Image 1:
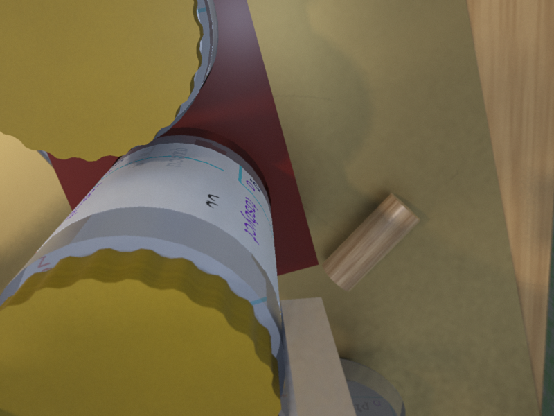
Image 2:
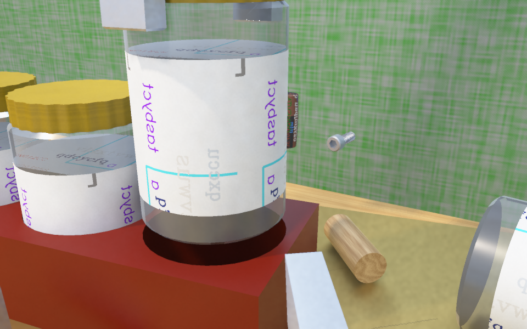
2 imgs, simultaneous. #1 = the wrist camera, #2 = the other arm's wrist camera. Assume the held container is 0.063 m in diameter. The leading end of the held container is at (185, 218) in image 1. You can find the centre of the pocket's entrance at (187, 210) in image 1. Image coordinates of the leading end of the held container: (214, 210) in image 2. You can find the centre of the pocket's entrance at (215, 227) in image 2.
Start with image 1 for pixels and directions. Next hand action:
It's lined up and straight, so guide it straight in.

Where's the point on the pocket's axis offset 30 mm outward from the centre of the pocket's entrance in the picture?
(178, 242)

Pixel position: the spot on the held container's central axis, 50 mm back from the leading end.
(163, 286)

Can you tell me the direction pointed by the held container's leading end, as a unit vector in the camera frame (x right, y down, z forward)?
[-0.03, -0.34, 0.94]

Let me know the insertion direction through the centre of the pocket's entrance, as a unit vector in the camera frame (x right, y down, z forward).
[-0.05, -0.33, 0.94]

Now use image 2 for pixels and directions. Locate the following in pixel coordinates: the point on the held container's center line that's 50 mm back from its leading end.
(210, 100)

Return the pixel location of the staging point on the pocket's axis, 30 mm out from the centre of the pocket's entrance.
(213, 165)

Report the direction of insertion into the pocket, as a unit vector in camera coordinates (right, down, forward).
[-0.01, 0.94, 0.34]

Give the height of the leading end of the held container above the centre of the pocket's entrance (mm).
8.4 mm

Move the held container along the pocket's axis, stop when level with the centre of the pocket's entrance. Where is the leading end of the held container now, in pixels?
(215, 227)

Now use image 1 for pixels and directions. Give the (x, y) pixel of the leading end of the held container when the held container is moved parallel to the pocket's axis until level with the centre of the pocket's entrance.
(187, 210)

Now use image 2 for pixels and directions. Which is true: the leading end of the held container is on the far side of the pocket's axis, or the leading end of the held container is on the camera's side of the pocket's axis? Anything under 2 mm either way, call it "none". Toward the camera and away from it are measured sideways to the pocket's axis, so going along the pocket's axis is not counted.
none

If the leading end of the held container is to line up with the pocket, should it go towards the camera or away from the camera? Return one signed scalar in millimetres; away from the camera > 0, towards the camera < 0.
0.0

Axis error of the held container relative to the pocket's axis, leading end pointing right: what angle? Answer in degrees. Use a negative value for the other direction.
0
